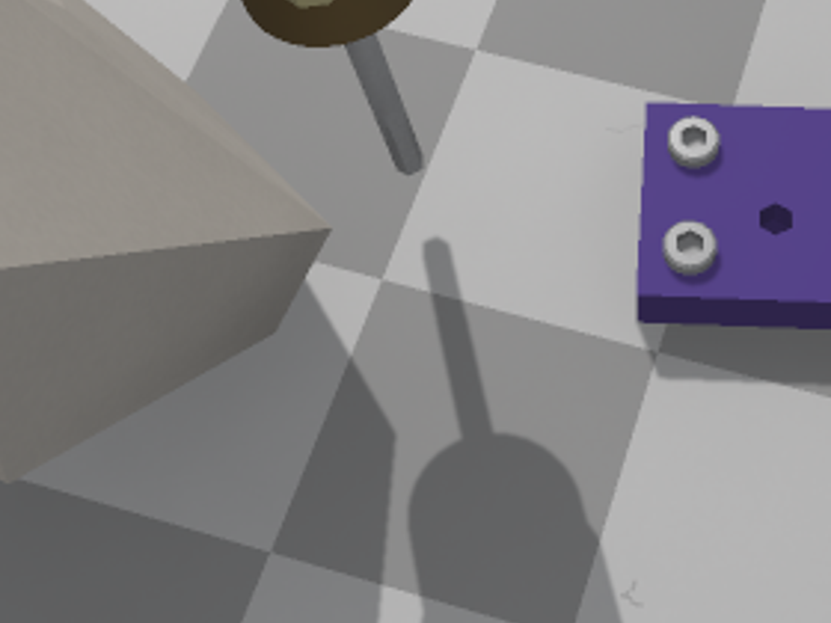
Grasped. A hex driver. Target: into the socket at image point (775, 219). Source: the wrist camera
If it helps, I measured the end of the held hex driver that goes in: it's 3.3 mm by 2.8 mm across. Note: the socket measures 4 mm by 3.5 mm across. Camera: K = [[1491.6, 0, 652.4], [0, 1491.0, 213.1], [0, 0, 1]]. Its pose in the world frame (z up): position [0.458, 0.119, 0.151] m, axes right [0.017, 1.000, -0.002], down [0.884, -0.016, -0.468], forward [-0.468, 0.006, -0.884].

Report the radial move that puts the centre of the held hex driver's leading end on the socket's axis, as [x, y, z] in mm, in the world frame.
[7.5, 40.1, 0.0]
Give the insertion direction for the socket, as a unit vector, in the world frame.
[0.00, 0.00, -1.00]
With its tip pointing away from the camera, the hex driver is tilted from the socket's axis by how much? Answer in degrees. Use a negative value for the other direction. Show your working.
Tip at (410, 164)
20 mm back along its center line: (368, 60)
If it were straight, that would be at (381, 63)
The difference has a component of 5.0 px further from the camera
At about 8.39 px/mm, that's 5.0 / 8.39 = 0.6 mm
Its back end leans asin(0.6 / 20) = 2° that way, so its tip points nearer to the camera
Answer: -2
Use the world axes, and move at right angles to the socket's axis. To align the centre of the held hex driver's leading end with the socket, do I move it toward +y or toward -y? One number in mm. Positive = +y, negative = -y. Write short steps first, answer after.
Move to the right ≈ 39.5 mm, along [-0.07, 1.00, 0.00]
Move further from the camera ≈ -10.4 mm, along [-1.00, -0.07, 0.00]
y: 39.5 × 1.0 + -10.4 × -0.07 = 40.2 mm
Answer: 40.2
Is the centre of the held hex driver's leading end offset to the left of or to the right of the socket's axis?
Left
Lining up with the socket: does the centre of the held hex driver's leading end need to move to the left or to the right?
Right
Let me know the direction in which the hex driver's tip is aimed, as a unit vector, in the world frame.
[0.02, 0.06, -1.00]
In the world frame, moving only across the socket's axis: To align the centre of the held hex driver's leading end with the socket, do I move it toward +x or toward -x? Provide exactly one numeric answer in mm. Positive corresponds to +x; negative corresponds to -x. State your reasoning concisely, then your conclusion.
Move to the right ≈ 39.5 mm, along [-0.07, 1.00, 0.00]
Move further from the camera ≈ -10.4 mm, along [-1.00, -0.07, 0.00]
x: 39.5 × -0.07 + -10.4 × -1.0 = 7.6 mm
Answer: 7.6
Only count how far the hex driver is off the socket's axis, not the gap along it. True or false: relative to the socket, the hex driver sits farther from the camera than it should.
True
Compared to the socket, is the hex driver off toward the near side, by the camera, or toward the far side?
Toward the far side, 10.4 mm.
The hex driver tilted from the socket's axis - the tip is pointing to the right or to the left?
Right
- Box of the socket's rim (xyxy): [759, 203, 791, 234]
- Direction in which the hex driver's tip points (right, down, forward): [0.07, 0.49, 0.87]
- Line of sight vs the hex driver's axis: 34°
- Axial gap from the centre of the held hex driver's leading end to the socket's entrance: 0.2 mm
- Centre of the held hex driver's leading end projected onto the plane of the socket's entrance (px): (410, 165)
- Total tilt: 4°
